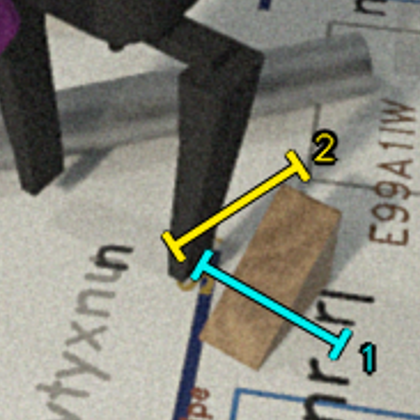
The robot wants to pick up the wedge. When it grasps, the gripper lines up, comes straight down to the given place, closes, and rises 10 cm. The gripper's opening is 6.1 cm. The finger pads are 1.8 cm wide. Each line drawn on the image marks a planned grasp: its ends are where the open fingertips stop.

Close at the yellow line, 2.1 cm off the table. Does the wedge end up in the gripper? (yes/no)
no
